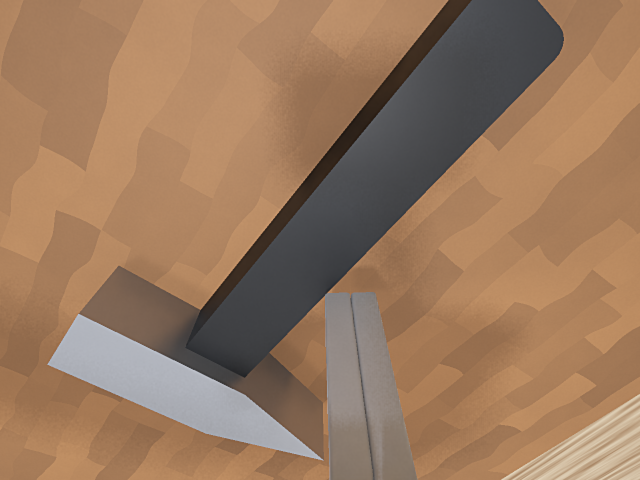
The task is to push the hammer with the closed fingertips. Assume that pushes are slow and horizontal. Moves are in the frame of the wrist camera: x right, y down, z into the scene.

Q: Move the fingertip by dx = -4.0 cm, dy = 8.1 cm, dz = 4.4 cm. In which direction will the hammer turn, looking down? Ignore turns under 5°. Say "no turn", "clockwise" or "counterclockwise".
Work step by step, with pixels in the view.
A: The push goes from [349, 315] to [258, 467].
In the view, it goes mostly down.
The center of mass is at [202, 355]. Projected to the push's height, it's at [195, 375].
The push's line passes right of the center of mass.
Pushing down, right of the center of mass, turns it clockwise.
Answer: clockwise
